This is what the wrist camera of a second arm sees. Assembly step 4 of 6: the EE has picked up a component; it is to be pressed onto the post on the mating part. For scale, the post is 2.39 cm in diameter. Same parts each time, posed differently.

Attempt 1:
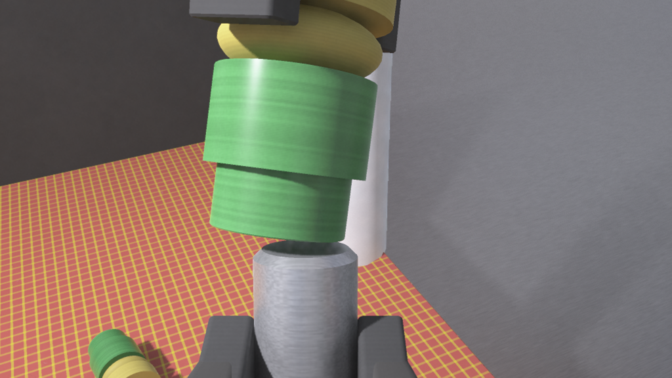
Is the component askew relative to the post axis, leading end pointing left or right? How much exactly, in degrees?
8 degrees left

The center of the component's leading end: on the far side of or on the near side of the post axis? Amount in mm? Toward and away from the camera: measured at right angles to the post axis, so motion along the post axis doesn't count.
3.1 mm to the far side

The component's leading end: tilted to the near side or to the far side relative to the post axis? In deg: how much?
5 degrees to the near side

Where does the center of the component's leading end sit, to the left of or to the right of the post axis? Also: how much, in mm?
6.4 mm left
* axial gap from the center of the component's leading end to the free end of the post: 3.3 mm

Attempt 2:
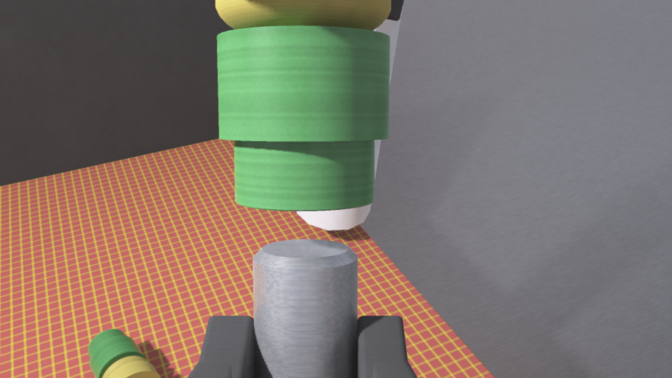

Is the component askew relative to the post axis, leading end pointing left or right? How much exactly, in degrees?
0 degrees

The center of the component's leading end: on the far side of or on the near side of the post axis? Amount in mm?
0.0 mm

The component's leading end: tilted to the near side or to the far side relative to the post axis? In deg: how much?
0 degrees

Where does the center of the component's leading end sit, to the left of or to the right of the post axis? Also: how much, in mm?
0.0 mm
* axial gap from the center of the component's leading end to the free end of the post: 10.8 mm

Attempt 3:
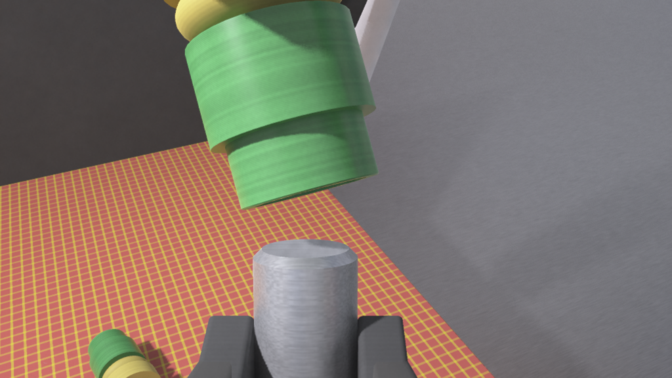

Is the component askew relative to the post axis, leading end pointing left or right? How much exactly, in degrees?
15 degrees right

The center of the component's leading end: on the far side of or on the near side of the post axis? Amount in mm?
2.9 mm to the near side

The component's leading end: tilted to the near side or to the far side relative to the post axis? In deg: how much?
9 degrees to the near side

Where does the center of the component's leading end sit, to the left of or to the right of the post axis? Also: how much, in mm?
1.3 mm right
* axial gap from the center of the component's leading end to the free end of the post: 13.2 mm

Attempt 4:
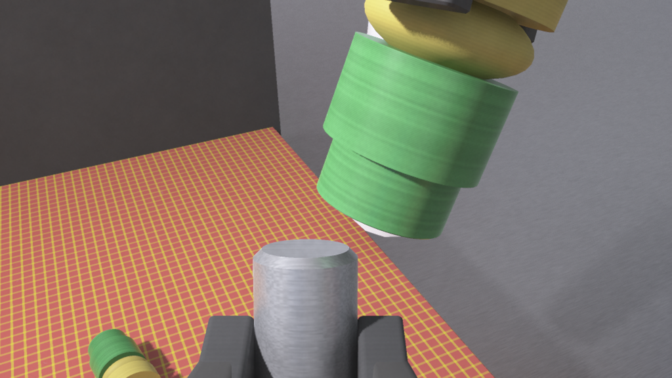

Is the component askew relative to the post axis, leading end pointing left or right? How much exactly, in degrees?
19 degrees left

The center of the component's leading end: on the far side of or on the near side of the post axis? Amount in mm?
5.5 mm to the far side

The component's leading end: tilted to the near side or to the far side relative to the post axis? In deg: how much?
10 degrees to the far side

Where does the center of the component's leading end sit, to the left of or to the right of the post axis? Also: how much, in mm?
17.0 mm right
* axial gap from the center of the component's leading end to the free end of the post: 8.4 mm

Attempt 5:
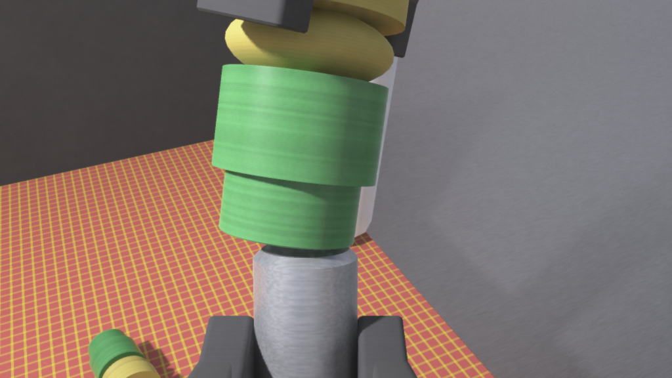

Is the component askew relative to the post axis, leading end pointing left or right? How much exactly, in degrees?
8 degrees left

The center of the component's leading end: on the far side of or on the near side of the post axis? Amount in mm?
2.7 mm to the far side

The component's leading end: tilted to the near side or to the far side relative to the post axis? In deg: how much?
1 degree to the near side

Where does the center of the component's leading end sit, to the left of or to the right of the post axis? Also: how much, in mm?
4.3 mm left
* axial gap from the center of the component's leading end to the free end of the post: 2.6 mm

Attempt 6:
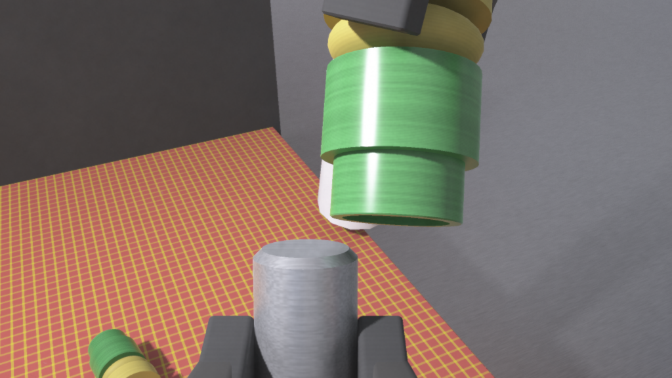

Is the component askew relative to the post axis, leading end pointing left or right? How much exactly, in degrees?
3 degrees left

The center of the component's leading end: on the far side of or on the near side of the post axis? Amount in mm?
6.5 mm to the far side

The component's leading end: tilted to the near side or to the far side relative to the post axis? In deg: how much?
14 degrees to the near side

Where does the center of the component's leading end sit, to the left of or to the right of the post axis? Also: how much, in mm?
20.9 mm right
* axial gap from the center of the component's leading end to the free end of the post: 5.2 mm

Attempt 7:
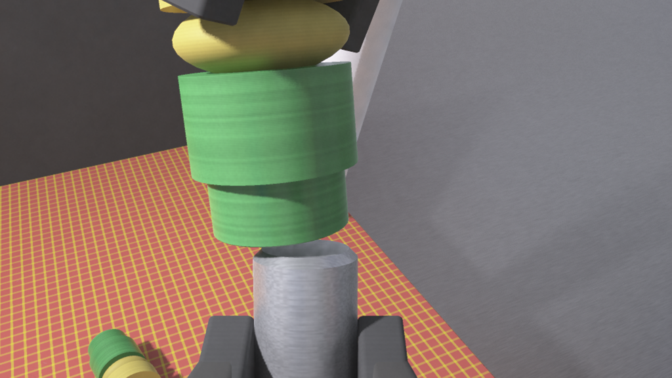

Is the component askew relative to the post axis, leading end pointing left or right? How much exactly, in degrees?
5 degrees right

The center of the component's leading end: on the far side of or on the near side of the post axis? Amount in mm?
3.6 mm to the far side

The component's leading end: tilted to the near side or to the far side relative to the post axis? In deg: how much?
6 degrees to the far side

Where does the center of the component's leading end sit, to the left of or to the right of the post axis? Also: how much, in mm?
5.4 mm left
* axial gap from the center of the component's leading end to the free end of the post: 4.6 mm

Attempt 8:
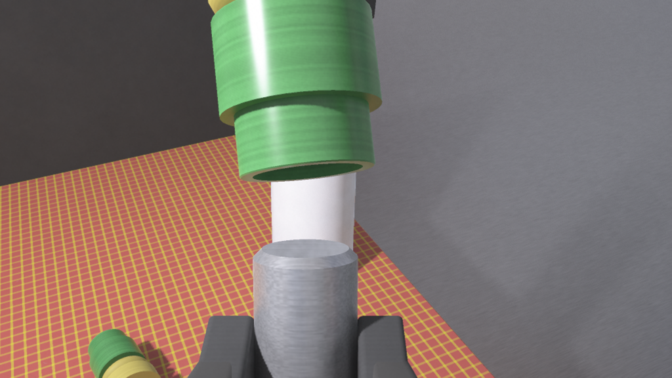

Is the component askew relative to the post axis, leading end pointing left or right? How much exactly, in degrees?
6 degrees right

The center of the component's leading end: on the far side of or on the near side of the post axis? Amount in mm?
2.9 mm to the far side

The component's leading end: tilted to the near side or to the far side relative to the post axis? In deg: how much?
12 degrees to the near side

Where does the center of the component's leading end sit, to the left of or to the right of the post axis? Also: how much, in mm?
0.7 mm right
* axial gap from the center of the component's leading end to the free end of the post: 17.0 mm
